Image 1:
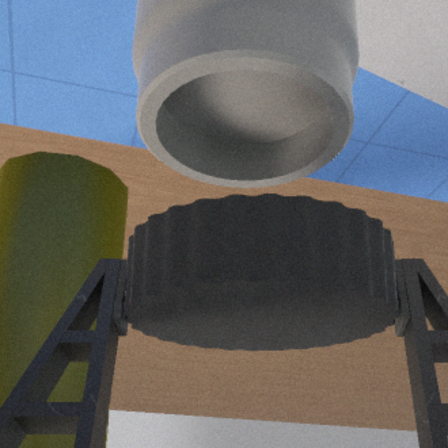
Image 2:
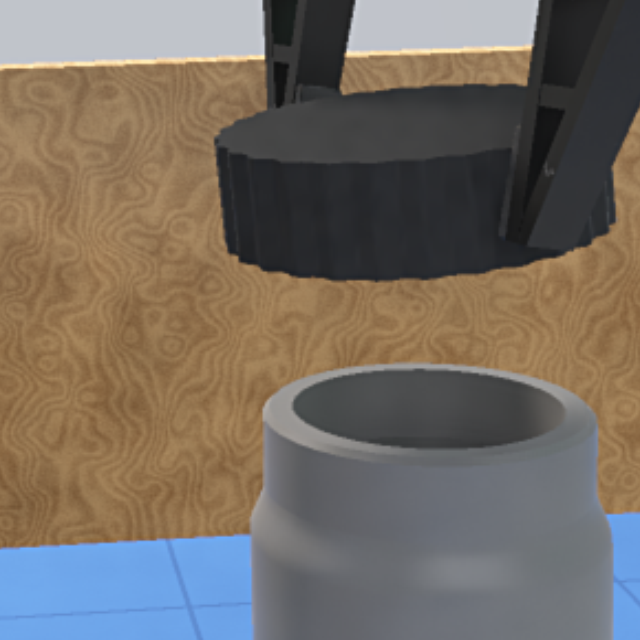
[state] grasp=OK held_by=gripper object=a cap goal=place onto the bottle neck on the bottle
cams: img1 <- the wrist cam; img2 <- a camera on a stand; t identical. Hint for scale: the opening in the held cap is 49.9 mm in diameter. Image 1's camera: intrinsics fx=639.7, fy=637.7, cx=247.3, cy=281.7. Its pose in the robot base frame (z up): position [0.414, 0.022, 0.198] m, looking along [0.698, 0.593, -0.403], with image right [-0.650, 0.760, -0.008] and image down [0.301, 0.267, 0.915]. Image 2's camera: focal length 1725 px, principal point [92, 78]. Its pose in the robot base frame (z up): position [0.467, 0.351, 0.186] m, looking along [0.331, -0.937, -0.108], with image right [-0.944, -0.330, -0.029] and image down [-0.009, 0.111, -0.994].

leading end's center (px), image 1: [260, 251]
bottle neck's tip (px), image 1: [244, 132]
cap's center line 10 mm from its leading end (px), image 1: [260, 295]
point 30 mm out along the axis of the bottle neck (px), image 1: [243, 250]
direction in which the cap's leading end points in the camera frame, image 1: [0.00, -0.95, 0.31]
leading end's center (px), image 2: [416, 226]
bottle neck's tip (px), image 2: [427, 406]
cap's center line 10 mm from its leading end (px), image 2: [410, 159]
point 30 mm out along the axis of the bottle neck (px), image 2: [425, 208]
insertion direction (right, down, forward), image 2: [0.03, 0.99, 0.11]
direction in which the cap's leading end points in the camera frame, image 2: [0.11, 0.98, 0.15]
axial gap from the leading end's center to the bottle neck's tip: 28.2 mm
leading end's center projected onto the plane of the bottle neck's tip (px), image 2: [418, 416]
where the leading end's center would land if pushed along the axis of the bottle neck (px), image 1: [260, 142]
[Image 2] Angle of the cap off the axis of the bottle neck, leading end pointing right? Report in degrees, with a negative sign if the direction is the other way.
+4
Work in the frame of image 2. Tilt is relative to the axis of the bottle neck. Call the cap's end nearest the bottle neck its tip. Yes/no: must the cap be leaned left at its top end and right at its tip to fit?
no
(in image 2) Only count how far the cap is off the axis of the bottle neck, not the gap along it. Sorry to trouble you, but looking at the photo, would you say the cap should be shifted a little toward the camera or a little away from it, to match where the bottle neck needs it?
away
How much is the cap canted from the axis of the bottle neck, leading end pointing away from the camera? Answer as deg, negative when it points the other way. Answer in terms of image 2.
+3
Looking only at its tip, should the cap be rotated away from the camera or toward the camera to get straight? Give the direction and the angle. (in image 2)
Toward the camera, 3°
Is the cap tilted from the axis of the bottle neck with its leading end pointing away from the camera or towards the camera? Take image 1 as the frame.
towards
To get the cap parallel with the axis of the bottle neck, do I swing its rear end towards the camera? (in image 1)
yes
